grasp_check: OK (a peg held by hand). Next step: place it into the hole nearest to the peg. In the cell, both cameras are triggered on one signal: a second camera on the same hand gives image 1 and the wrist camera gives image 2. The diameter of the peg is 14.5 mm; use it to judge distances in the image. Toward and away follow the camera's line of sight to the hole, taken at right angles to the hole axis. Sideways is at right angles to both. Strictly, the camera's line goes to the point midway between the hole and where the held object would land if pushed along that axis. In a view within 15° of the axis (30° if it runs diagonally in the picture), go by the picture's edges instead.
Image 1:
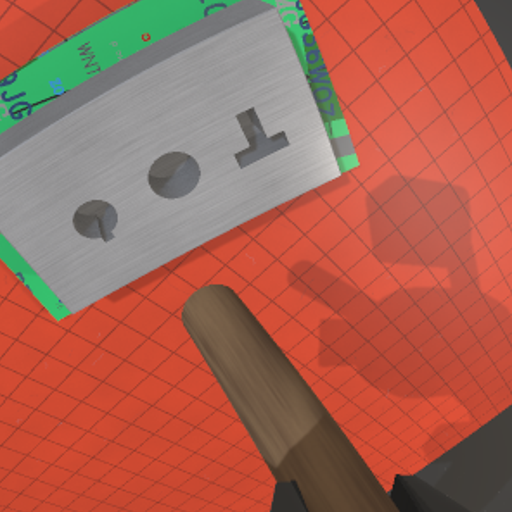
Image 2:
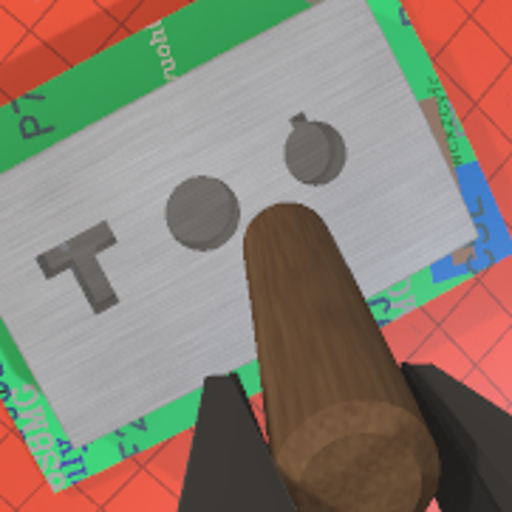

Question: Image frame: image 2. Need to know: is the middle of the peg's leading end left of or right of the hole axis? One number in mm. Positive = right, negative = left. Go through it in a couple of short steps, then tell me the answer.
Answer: Tip at (286, 243), hole at (202, 213)
Gap along the axis ≈ 69.4 mm
Pushed straight in, it lands at (233, 207)
Its miss has a component of 30.1 px right
Scale that way ≈ 4.24 px/mm
Offset = 30.1 / 4.24 = 7.1 mm
Final answer: 7.1
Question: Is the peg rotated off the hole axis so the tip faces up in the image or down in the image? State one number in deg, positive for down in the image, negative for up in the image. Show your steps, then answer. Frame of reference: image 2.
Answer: Tip at (286, 243)
50 mm back along its center line: (321, 355)
If it were straight, that would be at (365, 298)
The difference has a component of 58.5 px down in the image
At about 8.9 px/mm, that's 58.5 / 8.9 = 6.6 mm
Its rear end leans asin(6.6 / 50) = 8° that way, so its tip points up in the image
Final answer: -8
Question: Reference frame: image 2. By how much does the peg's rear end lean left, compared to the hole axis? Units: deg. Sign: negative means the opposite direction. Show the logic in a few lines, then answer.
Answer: Tip at (286, 243)
50 mm back along its center line: (321, 355)
If it were straight, that would be at (365, 298)
The difference has a component of 38.6 px left
At about 8.58 px/mm, that's 38.6 / 8.58 = 4.5 mm
Its rear end leans asin(4.5 / 50) = 5° that way, so its tip points right
Final answer: 5
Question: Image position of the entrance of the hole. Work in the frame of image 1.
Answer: (174, 175)
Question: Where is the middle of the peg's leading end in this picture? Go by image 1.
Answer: (208, 307)
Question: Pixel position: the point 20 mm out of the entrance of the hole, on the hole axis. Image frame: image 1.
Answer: (188, 203)
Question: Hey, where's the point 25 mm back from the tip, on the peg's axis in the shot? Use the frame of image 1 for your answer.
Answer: (250, 367)
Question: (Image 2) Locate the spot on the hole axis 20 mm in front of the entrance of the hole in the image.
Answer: (211, 222)
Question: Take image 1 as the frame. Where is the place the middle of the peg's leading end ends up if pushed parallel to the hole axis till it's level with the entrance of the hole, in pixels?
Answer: (152, 181)
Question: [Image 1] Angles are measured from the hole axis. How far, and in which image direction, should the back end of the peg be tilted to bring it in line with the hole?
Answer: 8° to the left
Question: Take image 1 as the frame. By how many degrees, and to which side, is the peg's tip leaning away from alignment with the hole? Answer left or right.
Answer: 8 degrees, left
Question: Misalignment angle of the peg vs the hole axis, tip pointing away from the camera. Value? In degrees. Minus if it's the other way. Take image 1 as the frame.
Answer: 5
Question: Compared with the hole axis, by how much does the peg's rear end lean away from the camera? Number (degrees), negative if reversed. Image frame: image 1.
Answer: -5
